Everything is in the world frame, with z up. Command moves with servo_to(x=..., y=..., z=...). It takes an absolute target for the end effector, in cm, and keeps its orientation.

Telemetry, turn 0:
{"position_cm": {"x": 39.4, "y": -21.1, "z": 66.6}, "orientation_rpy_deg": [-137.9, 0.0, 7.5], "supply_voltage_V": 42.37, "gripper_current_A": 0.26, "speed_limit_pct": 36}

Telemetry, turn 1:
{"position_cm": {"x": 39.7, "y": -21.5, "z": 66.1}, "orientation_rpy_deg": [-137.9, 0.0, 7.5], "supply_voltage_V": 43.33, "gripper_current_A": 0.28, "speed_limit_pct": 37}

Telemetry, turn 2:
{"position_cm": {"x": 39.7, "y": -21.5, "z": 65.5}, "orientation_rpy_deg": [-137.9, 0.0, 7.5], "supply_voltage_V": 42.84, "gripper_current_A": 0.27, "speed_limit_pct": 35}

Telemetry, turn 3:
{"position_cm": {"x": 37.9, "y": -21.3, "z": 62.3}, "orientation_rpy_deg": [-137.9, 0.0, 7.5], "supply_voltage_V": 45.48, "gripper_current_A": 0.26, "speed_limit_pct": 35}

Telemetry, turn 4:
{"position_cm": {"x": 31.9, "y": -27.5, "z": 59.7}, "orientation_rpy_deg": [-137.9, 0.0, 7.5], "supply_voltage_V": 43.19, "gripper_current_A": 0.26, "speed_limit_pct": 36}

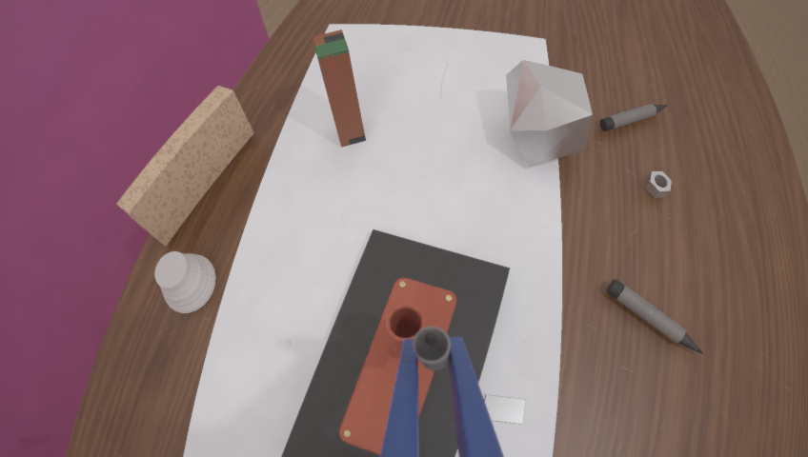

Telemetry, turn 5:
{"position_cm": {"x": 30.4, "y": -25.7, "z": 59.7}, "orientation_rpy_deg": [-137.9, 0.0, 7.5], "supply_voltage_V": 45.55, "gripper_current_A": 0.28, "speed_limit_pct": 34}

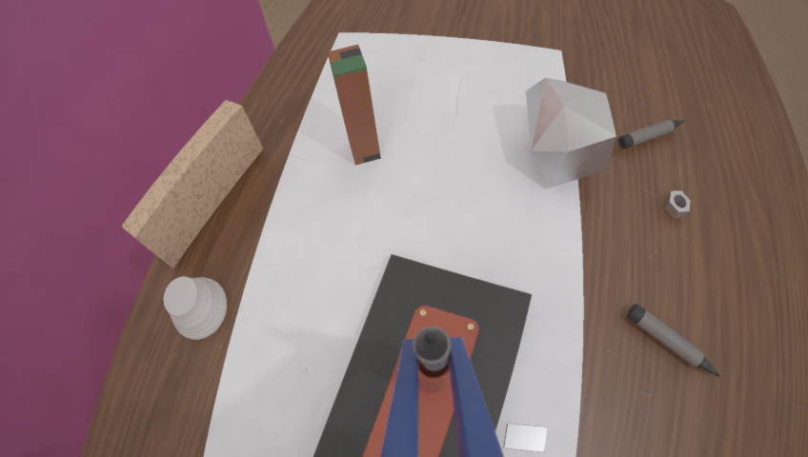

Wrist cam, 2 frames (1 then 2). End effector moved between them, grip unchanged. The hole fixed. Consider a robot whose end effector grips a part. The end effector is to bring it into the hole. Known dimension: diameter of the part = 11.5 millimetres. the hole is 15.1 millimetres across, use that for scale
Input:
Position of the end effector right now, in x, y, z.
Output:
{"x": 30.4, "y": -25.7, "z": 59.7}
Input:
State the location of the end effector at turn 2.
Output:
{"x": 39.7, "y": -21.5, "z": 65.5}
